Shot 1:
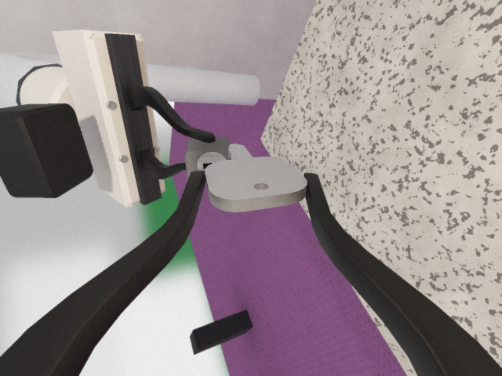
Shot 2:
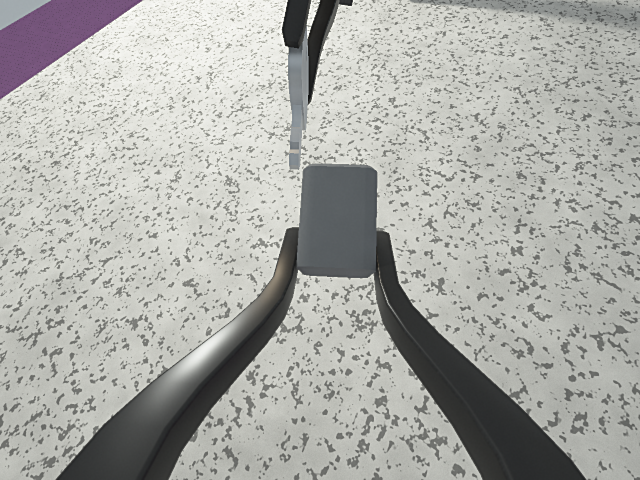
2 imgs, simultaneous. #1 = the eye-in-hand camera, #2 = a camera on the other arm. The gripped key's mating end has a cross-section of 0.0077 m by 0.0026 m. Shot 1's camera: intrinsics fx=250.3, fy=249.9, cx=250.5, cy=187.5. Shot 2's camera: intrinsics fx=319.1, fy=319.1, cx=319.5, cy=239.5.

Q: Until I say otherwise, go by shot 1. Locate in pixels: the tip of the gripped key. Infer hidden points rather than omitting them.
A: (232, 147)
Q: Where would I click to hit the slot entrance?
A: (212, 166)
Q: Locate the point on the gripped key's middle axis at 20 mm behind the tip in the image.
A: (244, 165)
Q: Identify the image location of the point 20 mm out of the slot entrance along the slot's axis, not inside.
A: (212, 187)
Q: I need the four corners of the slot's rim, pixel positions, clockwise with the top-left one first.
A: (203, 163), (221, 162), (221, 169), (203, 169)
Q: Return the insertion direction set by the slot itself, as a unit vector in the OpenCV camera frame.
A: [-0.14, -0.48, 0.87]
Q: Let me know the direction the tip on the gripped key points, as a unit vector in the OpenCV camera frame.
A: [-0.25, -0.44, 0.86]
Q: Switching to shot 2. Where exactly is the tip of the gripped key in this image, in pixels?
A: (294, 167)
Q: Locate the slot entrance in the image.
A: (335, 183)
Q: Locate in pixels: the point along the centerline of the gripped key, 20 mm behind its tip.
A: (297, 107)
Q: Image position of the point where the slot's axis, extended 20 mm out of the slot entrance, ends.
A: (338, 108)
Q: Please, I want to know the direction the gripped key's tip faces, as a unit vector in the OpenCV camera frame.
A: [-0.03, 0.95, -0.31]
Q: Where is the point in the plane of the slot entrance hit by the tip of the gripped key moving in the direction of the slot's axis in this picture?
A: (292, 193)
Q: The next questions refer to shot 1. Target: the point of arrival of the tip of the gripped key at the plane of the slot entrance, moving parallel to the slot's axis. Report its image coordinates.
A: (231, 141)
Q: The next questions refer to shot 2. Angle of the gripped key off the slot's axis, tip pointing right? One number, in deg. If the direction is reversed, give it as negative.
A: +1
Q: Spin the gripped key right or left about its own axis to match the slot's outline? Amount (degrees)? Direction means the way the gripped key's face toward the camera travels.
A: 2° left
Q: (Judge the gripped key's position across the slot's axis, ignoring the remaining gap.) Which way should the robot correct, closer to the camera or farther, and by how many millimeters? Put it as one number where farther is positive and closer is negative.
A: -10 mm
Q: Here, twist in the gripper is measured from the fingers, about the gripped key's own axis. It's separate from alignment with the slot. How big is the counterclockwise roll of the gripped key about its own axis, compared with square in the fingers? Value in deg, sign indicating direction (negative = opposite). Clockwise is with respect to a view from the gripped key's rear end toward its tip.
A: +1
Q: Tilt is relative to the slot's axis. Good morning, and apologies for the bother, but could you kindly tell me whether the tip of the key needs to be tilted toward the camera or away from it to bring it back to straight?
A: Away
